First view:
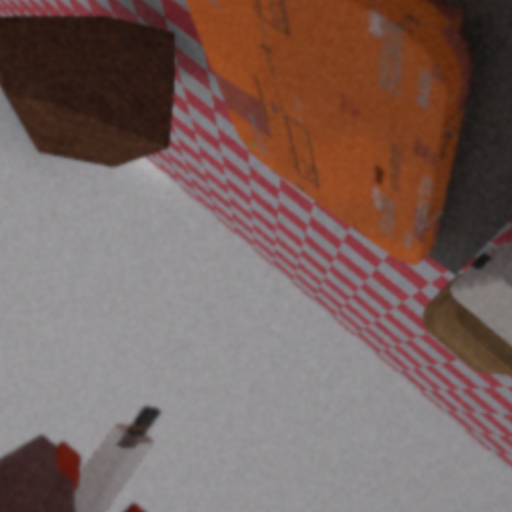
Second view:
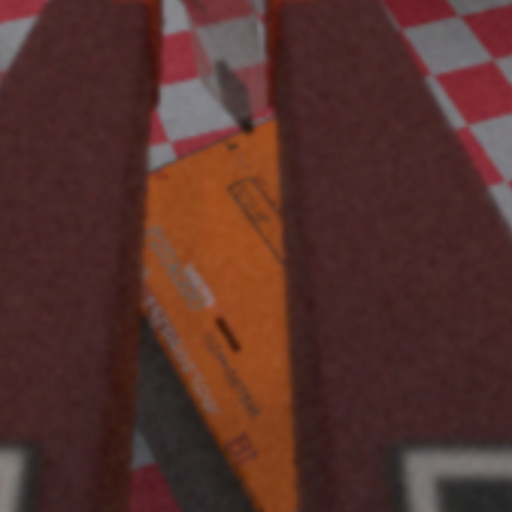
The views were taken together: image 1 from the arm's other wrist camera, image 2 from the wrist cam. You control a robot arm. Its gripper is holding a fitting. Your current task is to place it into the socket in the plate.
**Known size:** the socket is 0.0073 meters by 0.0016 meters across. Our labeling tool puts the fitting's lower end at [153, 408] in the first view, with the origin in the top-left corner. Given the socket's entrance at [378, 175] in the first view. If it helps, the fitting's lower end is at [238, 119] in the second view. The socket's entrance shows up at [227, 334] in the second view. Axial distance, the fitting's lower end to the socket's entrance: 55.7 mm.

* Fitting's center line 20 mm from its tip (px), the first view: [91, 494]
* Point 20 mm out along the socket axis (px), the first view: [294, 262]
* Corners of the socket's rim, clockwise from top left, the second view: [213, 319], [221, 315], [242, 349], [234, 353]
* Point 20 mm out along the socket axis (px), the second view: [231, 267]
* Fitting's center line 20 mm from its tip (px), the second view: [219, 12]
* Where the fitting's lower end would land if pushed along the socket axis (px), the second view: [227, 334]
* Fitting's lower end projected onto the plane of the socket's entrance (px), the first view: [378, 175]
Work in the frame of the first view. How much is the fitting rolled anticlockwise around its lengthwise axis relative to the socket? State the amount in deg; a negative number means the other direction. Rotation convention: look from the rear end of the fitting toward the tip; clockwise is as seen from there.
-1
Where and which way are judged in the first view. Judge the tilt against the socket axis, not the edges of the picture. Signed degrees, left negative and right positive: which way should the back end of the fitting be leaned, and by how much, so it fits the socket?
-8°
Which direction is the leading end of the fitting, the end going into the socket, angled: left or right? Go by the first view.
left
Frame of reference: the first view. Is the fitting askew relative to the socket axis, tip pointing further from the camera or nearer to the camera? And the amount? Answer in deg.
Nearer, 4°
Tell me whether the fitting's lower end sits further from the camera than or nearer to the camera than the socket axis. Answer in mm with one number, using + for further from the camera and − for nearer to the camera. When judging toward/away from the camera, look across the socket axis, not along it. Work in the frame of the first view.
0
